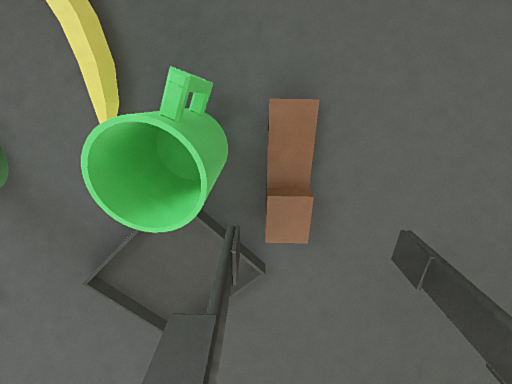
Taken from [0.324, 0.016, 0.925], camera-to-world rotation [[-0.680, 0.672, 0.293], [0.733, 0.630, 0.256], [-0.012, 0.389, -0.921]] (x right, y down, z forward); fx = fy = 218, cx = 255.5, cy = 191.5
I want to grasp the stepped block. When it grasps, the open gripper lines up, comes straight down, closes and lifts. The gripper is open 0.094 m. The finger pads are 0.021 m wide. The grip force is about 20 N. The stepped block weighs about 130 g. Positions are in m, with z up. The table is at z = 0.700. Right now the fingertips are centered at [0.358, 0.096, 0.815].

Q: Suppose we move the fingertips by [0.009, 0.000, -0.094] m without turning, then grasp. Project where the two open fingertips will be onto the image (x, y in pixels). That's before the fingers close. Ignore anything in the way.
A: [241, 190] and [334, 193]

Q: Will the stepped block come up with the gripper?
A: Yes

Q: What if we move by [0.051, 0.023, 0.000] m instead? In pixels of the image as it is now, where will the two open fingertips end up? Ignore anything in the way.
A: [216, 303] and [350, 307]

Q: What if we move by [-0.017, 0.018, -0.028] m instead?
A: [277, 217] and [407, 221]

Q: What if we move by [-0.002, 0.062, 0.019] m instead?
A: [317, 316] and [475, 321]

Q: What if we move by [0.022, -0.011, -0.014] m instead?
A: [208, 239] and [346, 242]
